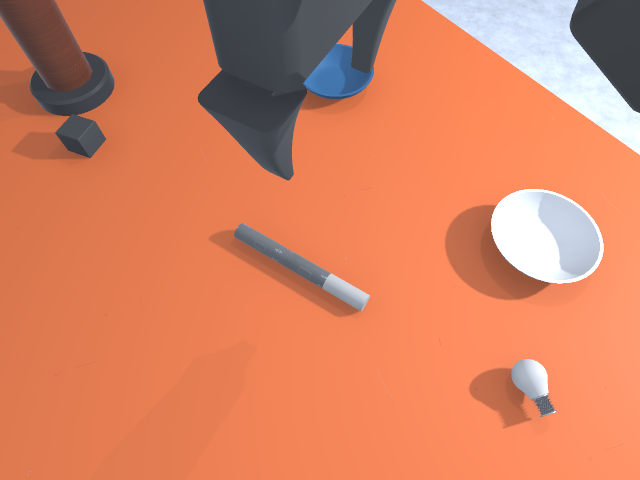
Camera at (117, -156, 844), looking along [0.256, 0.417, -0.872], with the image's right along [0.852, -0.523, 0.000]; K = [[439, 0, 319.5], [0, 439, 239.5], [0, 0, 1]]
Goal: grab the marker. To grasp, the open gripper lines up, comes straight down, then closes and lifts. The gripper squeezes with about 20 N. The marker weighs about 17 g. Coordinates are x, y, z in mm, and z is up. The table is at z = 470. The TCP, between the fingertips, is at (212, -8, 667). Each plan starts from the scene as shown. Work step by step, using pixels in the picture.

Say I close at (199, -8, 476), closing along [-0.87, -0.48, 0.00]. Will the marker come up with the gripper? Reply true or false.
Open fingertips: (287, 312) and (333, 240)
Their height above the table: 6 mm
Way in: clear.
The fingers overlap it by 10 mm from their tips.
Width at the pads: 16 mm
Once gripped, the pads press on it head-on.
Weight: about 17 g
Center of mass: (300, 265), 14 mm horizontally from the middle of where it's gripped
The pads can hold that.
Answer: true

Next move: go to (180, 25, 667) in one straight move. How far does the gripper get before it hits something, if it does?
Path of the gripper's tip: (324, 116) to (245, 102)
Height above the table: 197 mm to 197 mm
Nothing is in the way.
Answer: All the way

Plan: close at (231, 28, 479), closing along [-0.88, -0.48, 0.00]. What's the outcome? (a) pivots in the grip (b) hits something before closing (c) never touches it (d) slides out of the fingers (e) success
Open fingertips: (298, 262) and (341, 197)
Their height above the table: 9 mm
Way in: a finger hits the marker at (292, 257).
Answer: b
